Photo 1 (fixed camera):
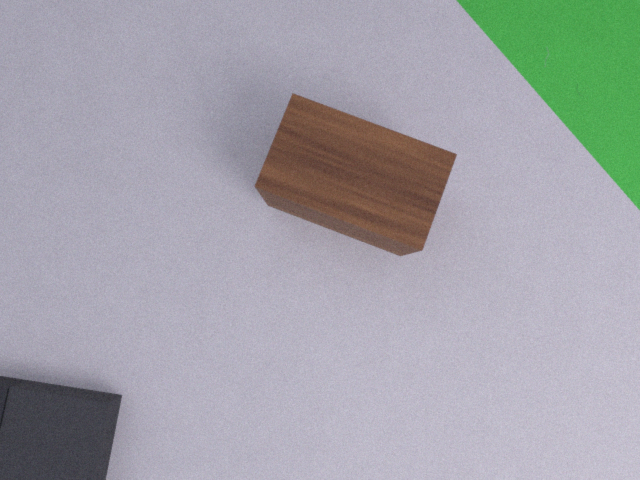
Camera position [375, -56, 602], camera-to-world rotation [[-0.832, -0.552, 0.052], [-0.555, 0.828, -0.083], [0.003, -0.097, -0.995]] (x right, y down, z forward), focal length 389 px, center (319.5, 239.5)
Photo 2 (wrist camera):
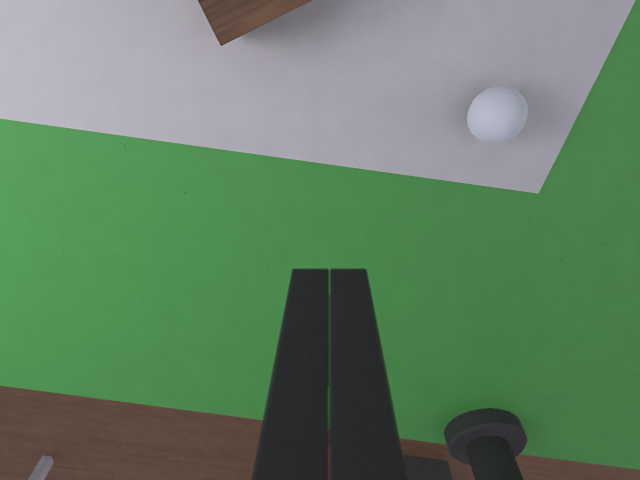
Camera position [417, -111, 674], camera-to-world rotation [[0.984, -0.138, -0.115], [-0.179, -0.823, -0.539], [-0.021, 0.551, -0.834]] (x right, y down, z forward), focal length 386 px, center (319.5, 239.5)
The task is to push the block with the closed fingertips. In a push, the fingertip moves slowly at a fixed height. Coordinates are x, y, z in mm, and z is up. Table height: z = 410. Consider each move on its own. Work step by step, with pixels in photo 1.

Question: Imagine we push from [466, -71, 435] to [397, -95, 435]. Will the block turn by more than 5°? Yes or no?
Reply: Center of mass: [351, 182]
Path: [166, 133] to [325, 175]
Looking along the push, its line passes 1 mm right of the center of mass.
That leaves almost no lever to turn it.
Answer: No

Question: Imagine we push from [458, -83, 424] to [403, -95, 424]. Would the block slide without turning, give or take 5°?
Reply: Center of mass: [351, 182]
Path: [204, 131] to [315, 173]
The line of the push goes through the center of mass.
That leaves almost no lever to turn it.
Answer: Yes.

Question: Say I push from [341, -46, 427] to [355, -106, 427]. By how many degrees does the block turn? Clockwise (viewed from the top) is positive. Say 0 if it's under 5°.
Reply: Center of mass: [351, 182]
Path: [370, 339] to [417, 211]
Looking along the push, its line passes 32 mm right of the center of mass.
Pushing on the right turns it counterclockwise.
Answer: -34
